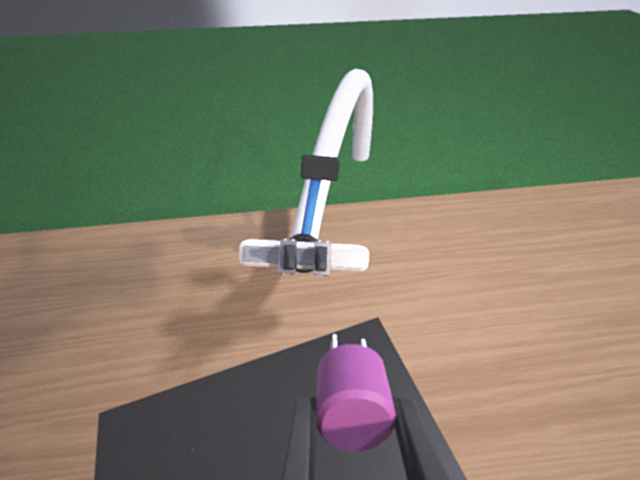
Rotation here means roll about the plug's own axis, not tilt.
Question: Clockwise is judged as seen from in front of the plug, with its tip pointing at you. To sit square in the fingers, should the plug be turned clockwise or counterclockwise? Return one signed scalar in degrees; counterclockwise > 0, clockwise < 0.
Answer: -10
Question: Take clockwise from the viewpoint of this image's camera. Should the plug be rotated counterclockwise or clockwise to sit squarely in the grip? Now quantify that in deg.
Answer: Counterclockwise, 10°
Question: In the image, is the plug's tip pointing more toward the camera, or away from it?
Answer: Away
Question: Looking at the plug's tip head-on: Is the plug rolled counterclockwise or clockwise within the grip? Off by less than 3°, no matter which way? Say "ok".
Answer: Counterclockwise
